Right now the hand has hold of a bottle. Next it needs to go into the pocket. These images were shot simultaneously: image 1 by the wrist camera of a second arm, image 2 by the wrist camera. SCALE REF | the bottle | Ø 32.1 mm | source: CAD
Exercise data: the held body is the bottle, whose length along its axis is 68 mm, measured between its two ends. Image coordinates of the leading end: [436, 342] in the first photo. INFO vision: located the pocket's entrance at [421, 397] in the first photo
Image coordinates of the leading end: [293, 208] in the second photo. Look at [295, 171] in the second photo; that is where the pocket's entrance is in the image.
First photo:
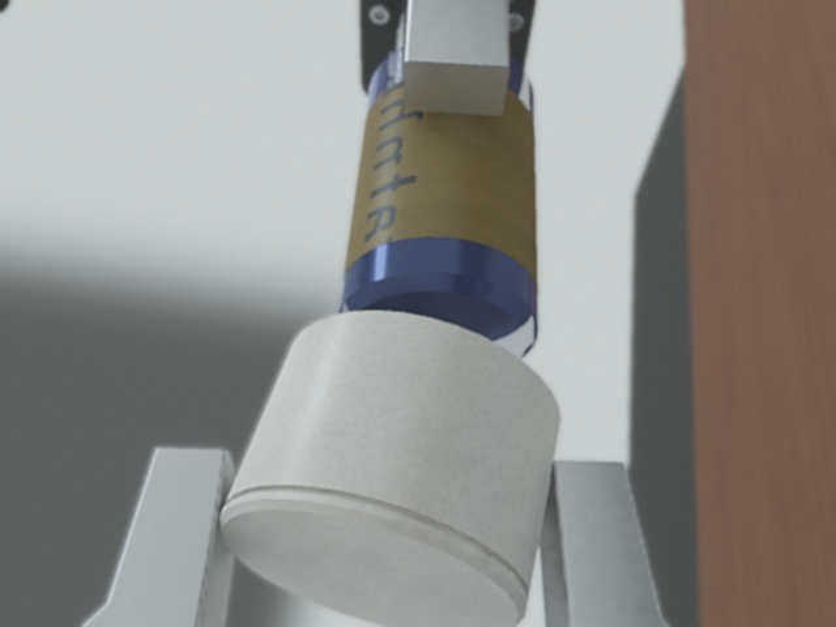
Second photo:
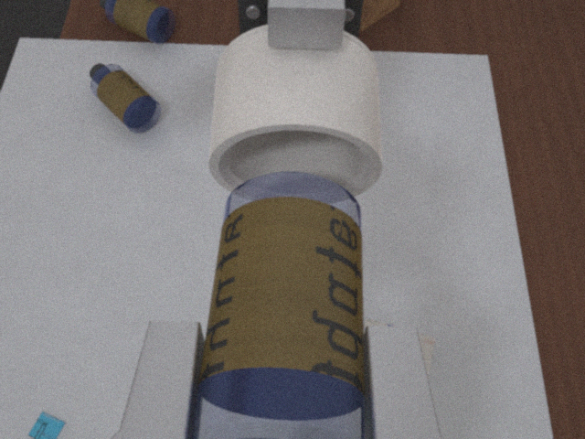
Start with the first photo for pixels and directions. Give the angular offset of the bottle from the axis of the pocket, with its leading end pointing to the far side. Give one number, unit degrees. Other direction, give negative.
1
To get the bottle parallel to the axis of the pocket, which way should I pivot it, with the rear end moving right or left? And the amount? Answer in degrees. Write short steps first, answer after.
Leading end at [436, 342]
50 mm back along its center line: [450, 118]
If it were straight, that would be at [499, 133]
The difference has a component of 50.9 px left
At about 5.21 px/mm, that's 50.9 / 5.21 = 9.8 mm
Its rear end leans asin(9.8 / 50) = 11° that way, so its leading end points right
Answer: Right, 11 deg
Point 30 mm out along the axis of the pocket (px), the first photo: [465, 251]
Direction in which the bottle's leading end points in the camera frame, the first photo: [-0.07, 0.84, -0.54]
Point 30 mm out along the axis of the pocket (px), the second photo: [293, 289]
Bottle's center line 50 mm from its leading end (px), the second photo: [279, 424]
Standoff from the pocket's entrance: 10.2 mm
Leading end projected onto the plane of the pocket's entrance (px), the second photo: [294, 170]
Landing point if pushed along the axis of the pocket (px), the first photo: [420, 396]
